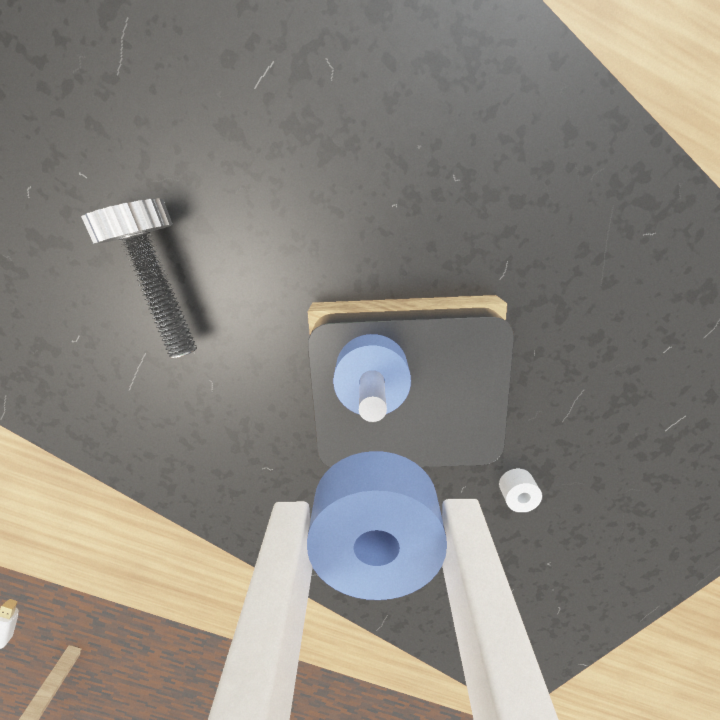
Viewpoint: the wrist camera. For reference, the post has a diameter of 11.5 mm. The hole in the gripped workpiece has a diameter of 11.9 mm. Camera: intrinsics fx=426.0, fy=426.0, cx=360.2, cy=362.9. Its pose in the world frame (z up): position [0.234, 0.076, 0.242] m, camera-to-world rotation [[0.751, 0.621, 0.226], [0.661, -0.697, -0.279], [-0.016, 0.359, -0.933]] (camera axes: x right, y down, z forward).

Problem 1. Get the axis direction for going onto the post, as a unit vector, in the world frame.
[0.00, 0.00, -1.00]
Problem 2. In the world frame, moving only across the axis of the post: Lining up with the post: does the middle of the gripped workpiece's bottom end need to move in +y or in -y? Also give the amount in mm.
+y, 2.9 mm
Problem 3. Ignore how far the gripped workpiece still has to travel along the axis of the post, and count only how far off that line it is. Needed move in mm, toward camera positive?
4.1 mm
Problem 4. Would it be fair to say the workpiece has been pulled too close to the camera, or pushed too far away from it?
pushed
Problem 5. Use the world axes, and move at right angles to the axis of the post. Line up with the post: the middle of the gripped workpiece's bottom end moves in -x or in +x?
-x
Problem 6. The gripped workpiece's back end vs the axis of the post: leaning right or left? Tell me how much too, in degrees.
0°
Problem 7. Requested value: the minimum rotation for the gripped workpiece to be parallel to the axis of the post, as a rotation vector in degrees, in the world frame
[0, 0, 0]
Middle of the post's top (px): (372, 409)
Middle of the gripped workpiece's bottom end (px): (375, 503)
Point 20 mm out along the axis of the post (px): (373, 434)
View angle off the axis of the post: 27°
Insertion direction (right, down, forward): [0.02, -0.36, 0.93]
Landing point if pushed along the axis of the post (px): (373, 418)
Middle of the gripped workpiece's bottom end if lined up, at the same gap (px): (374, 491)
